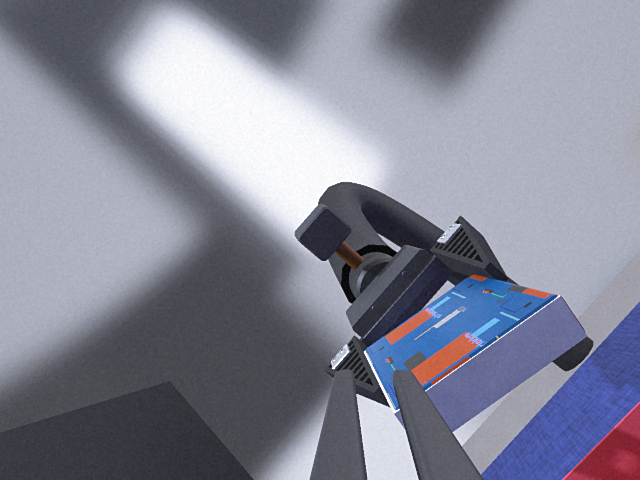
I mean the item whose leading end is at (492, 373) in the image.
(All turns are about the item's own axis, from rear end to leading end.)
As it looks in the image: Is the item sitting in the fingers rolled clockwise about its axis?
Yes
